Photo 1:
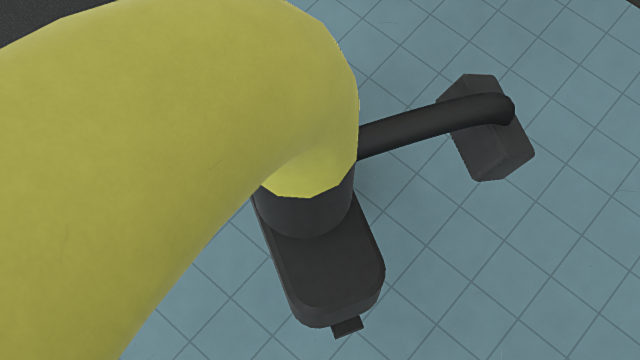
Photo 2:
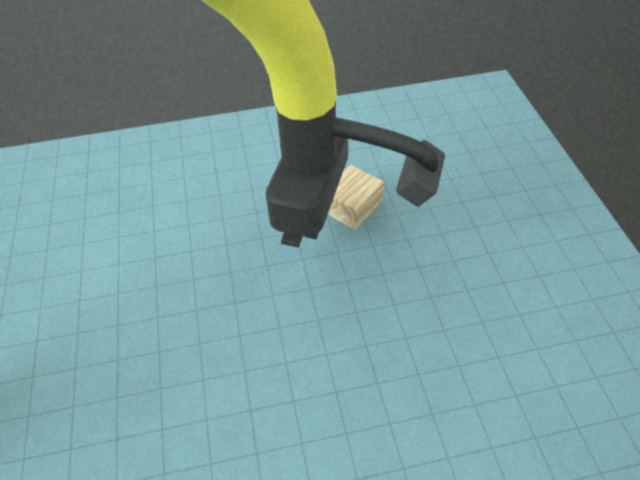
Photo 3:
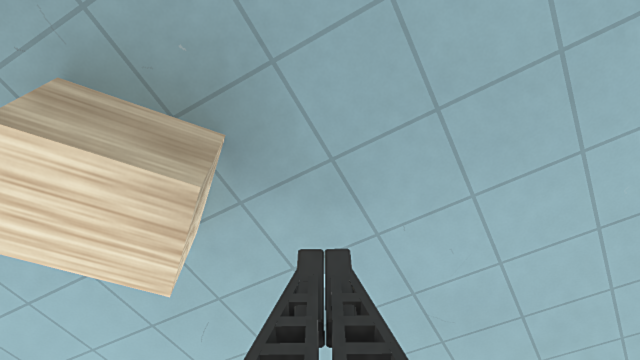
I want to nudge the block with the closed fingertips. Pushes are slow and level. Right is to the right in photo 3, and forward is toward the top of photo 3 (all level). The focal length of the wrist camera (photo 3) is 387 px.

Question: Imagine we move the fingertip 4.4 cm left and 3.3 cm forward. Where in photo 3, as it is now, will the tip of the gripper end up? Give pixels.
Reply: [150, 166]

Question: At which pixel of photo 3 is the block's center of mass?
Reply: [115, 189]

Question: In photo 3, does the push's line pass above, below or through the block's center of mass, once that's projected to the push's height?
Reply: Above it

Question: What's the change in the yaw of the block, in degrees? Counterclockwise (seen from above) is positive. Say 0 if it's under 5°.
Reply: 31

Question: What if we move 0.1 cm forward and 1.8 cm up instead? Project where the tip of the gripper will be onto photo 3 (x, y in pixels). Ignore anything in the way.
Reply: [324, 308]
